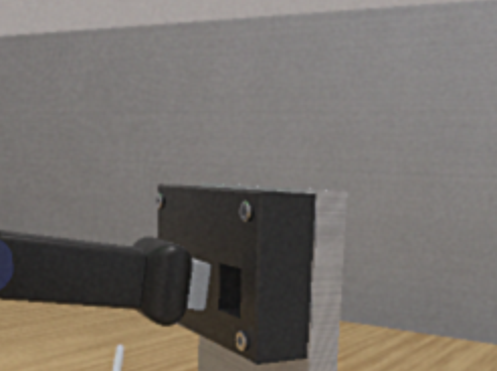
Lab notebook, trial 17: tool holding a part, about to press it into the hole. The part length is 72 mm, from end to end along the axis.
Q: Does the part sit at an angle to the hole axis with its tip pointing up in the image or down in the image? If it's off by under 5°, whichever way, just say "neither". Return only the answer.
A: Down
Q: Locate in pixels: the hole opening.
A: (229,290)
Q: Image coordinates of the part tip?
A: (200,284)
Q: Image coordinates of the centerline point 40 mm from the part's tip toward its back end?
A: (40,267)
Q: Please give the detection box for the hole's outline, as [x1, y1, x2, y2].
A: [218, 262, 241, 319]
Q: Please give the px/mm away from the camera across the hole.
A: 1.6
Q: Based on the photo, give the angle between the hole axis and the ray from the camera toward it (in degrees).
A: 64°
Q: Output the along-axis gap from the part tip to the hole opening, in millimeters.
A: 9 mm
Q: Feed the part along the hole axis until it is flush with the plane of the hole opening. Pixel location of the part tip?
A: (229,282)
